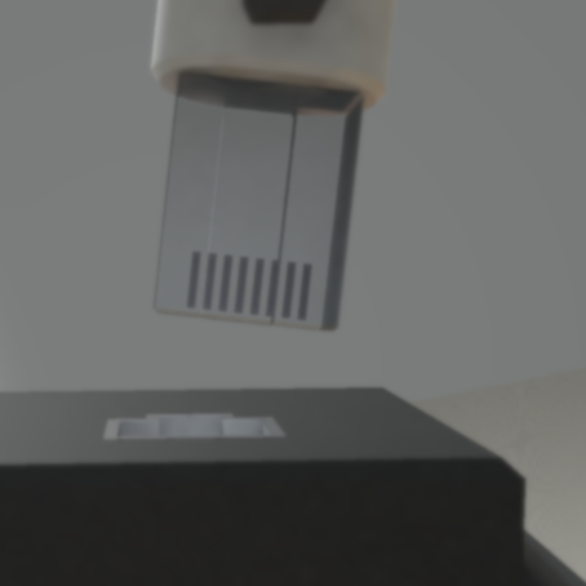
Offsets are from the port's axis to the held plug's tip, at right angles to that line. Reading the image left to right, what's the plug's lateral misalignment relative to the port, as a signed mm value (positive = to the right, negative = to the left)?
+4 mm

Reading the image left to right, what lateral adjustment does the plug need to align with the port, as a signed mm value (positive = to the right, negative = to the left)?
-4 mm

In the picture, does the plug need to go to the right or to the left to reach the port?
It needs to go to the left.

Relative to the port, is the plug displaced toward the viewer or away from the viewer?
Toward the viewer

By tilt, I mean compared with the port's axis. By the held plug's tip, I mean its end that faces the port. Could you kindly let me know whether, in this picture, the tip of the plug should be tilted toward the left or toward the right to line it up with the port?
The tip should be tilted toward the right.

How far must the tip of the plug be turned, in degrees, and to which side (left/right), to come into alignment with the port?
6 degrees, right

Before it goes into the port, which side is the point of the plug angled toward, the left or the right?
It's angled toward the left.

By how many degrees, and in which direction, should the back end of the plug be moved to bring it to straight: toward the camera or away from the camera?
5°, toward the camera

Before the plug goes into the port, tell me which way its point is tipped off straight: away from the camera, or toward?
Toward
